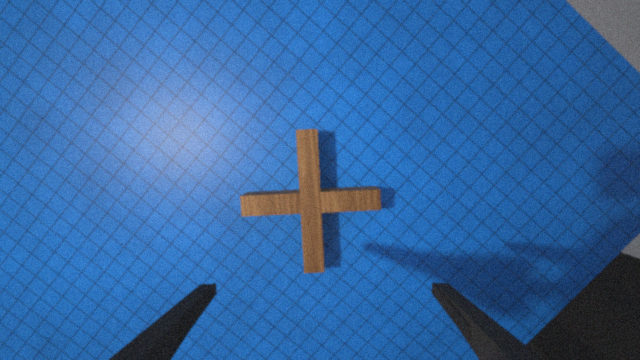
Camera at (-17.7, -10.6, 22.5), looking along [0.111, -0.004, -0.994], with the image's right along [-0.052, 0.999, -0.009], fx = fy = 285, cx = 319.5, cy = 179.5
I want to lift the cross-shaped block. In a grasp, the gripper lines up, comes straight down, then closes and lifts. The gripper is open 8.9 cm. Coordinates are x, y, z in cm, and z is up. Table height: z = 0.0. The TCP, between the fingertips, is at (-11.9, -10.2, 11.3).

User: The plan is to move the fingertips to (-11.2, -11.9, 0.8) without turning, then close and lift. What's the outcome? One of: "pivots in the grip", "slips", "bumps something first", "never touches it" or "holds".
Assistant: holds

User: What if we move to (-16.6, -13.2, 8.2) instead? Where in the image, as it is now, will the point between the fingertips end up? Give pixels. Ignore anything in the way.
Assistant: (268, 167)

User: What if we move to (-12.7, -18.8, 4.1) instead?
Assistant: (193, 217)
